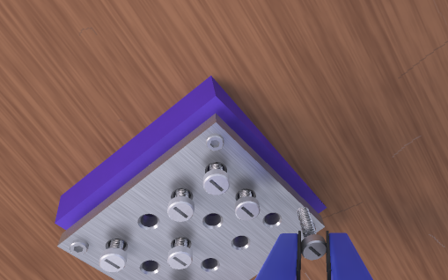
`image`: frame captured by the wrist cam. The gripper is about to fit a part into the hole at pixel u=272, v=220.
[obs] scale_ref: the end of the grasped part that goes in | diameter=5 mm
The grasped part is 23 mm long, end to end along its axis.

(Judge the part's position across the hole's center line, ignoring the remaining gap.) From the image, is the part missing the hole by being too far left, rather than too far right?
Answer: No

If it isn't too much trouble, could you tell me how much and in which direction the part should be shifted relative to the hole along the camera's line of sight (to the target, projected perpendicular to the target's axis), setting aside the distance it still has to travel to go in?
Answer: 6 mm away from the camera

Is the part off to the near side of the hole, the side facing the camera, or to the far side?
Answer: near

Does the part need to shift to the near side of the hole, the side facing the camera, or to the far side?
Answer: far
